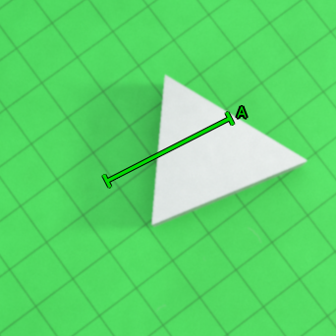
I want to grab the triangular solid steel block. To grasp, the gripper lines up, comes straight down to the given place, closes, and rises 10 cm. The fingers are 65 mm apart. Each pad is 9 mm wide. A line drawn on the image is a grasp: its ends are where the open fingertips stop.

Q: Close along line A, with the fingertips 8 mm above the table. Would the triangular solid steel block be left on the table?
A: Yes
